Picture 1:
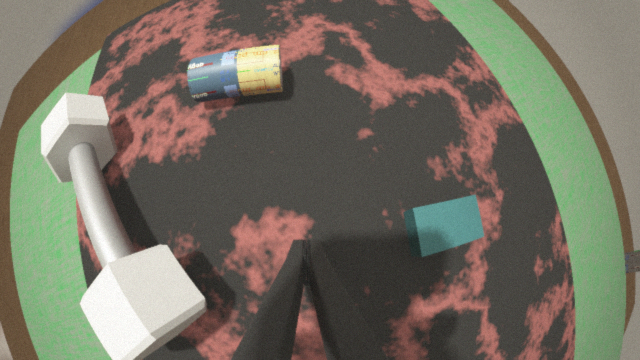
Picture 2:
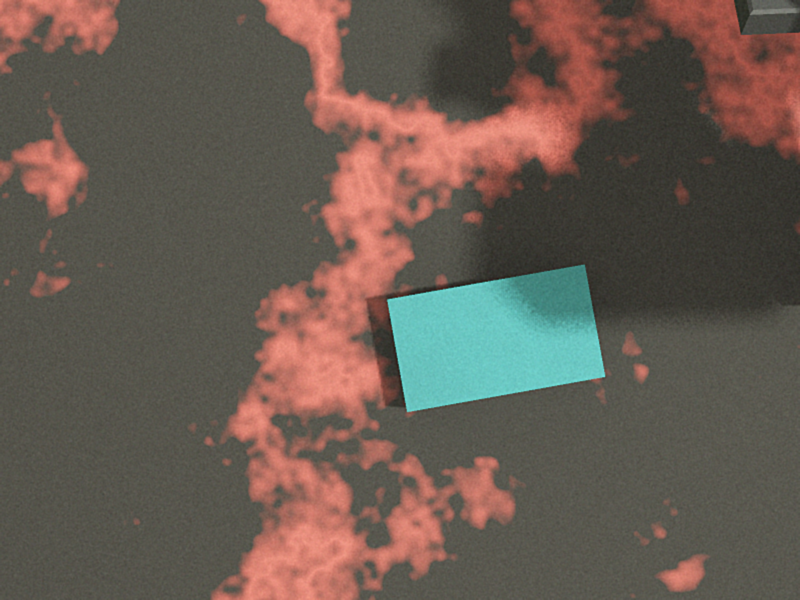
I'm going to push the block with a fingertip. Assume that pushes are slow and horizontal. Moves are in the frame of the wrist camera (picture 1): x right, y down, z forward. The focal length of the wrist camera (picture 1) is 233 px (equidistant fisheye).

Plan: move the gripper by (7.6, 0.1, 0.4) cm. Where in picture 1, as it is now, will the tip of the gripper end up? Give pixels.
(435, 247)

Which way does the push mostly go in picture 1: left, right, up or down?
right

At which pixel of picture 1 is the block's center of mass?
(445, 224)

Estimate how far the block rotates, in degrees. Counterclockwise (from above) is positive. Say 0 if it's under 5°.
14

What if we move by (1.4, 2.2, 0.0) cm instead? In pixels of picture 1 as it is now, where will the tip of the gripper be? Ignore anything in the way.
(331, 289)

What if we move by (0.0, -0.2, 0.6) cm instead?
(307, 246)
